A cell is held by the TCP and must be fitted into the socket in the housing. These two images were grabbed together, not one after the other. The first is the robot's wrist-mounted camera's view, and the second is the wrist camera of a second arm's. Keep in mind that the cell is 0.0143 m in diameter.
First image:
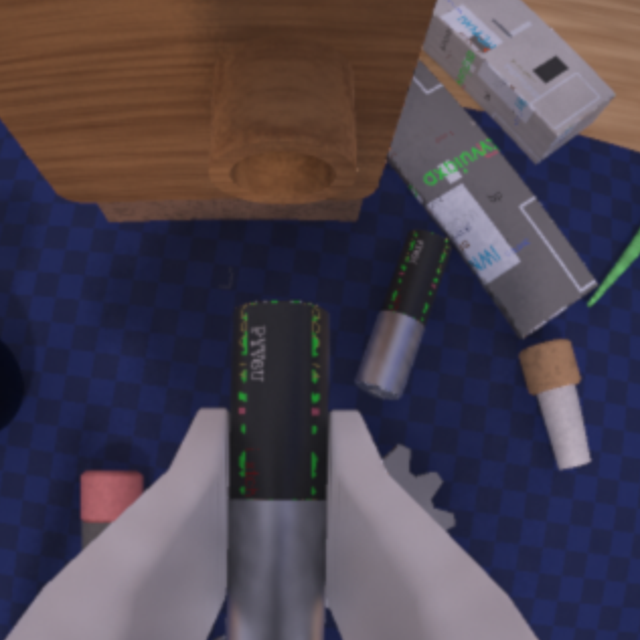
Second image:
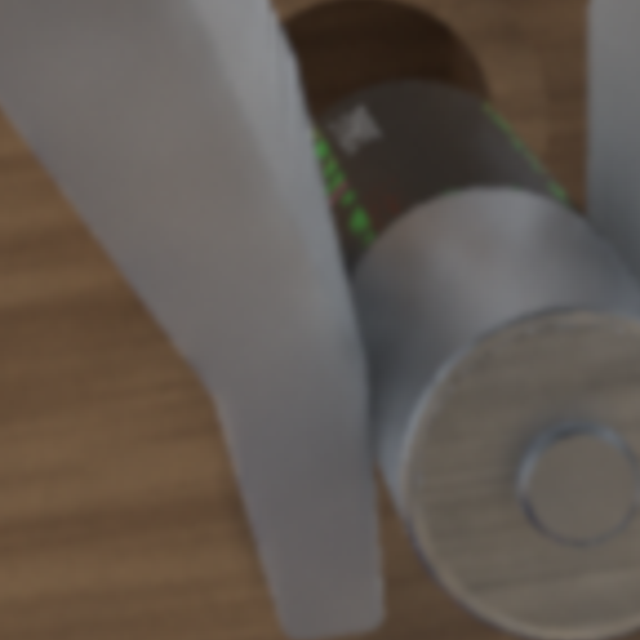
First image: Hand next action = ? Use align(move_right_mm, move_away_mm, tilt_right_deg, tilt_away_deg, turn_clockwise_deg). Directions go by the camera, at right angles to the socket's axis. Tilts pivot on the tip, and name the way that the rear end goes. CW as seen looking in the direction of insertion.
align(0.2, 0.1, 0, 0, 0)
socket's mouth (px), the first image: (282, 175)
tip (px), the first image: (280, 312)
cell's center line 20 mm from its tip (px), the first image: (278, 447)
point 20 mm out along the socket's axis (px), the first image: (281, 296)
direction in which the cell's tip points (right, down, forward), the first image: [0.02, -1.00, 0.03]
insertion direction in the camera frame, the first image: [0.02, -1.00, 0.03]
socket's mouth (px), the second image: (360, 127)
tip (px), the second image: (408, 206)
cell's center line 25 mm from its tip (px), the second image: (479, 322)
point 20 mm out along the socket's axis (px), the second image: (405, 199)
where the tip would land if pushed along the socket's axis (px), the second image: (357, 125)
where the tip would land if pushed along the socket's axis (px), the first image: (281, 175)
